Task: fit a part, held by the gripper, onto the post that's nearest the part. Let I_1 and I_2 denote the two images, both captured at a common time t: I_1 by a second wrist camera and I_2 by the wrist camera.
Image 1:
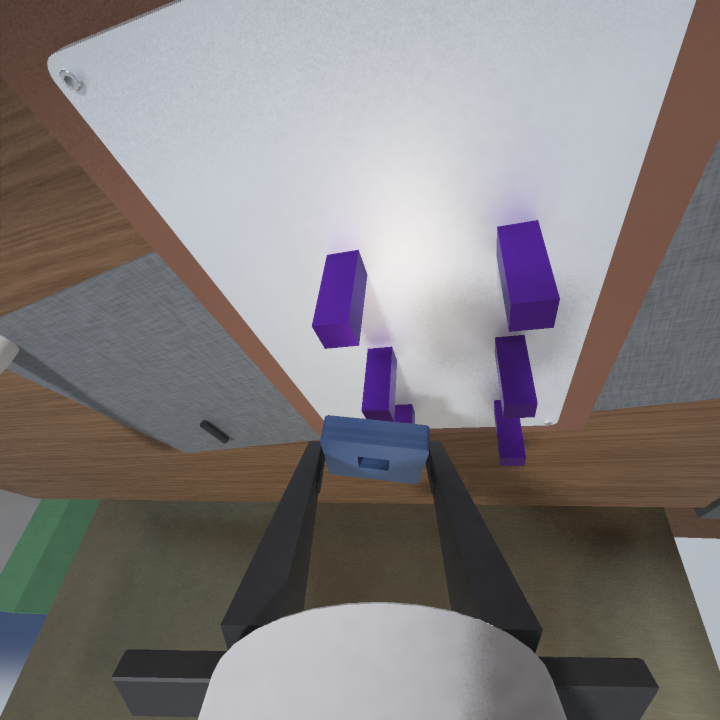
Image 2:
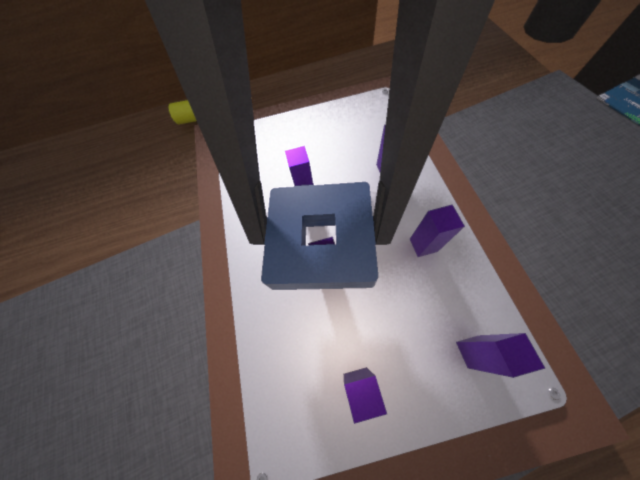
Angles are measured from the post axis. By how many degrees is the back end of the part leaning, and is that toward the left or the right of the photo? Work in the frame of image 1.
2°, toward the left.
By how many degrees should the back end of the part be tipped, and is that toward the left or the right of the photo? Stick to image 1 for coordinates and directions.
2°, toward the right.
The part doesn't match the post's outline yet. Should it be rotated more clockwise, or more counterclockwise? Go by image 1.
It should be rotated more counterclockwise.
